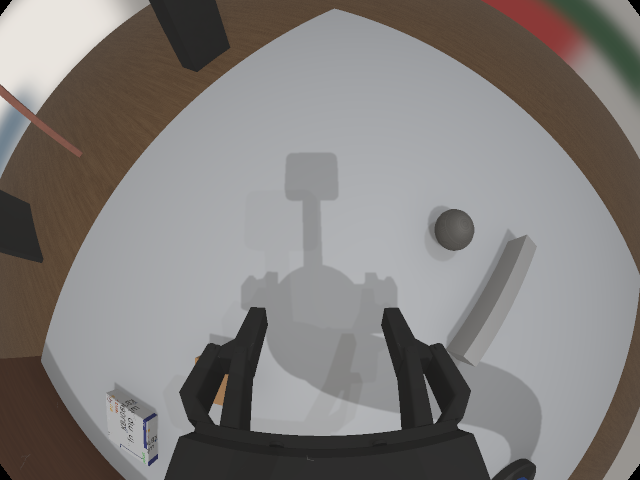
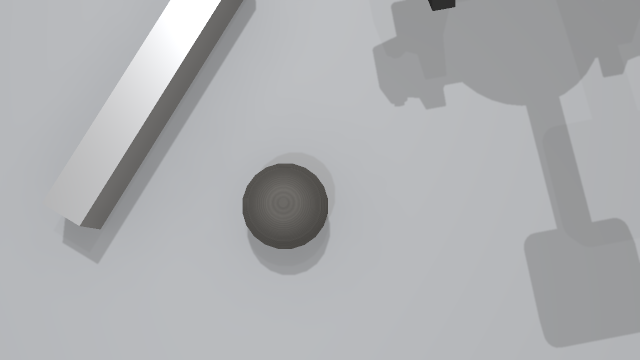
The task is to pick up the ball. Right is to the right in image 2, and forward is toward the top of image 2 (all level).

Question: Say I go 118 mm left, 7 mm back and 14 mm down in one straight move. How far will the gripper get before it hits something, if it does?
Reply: All the way
